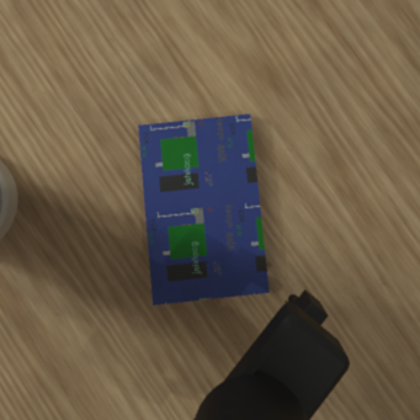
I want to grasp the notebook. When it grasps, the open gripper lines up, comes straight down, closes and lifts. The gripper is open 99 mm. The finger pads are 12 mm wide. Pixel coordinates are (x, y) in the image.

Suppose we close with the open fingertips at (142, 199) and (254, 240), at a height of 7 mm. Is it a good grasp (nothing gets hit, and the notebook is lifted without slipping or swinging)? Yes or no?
No
